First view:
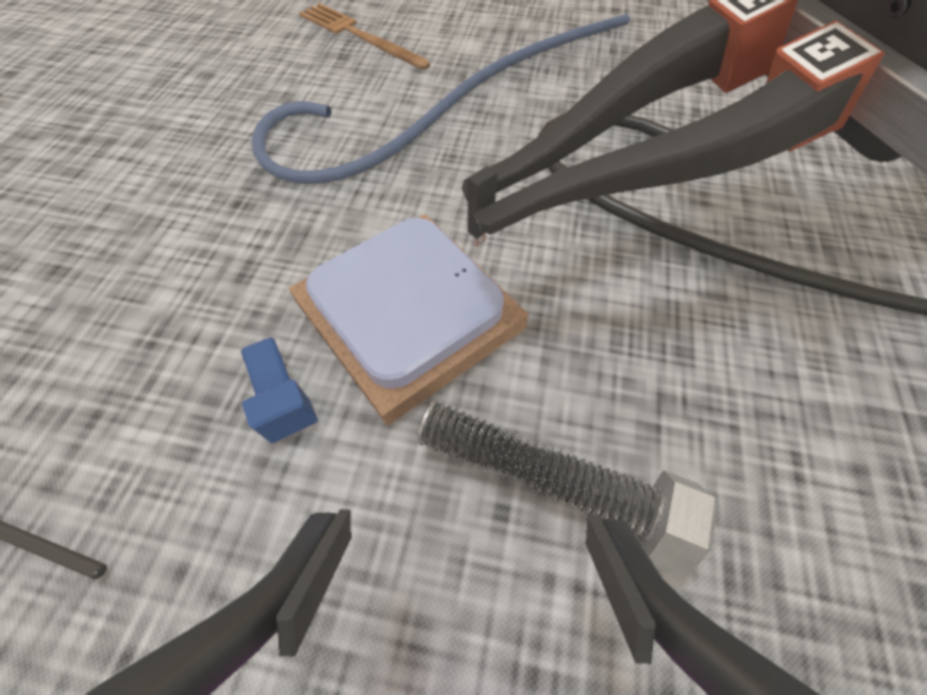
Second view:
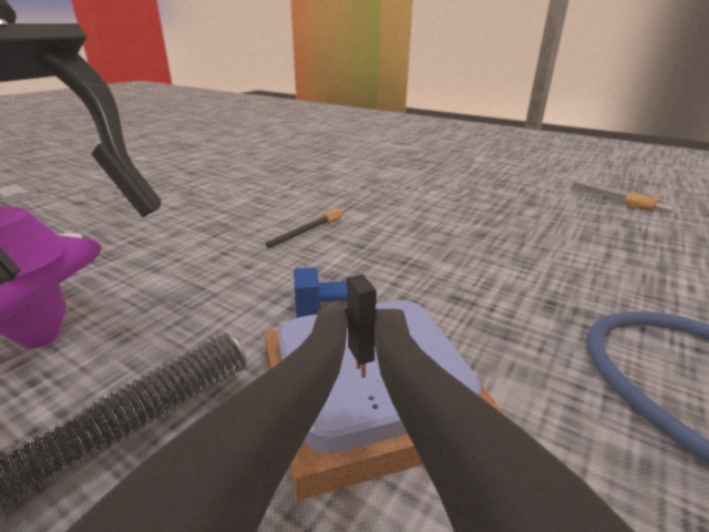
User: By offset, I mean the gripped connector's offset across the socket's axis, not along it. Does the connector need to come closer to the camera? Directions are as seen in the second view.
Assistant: No.

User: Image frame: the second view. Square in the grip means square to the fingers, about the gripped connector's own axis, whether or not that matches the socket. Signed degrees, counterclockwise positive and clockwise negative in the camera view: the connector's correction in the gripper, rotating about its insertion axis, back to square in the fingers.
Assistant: -23°

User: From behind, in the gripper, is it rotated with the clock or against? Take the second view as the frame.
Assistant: against

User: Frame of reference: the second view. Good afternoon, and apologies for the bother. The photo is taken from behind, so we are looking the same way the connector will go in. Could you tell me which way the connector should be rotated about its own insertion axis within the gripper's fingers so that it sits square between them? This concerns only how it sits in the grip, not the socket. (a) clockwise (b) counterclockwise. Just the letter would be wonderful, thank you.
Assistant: a

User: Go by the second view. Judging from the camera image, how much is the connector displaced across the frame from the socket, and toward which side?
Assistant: 3.9 mm toward the left
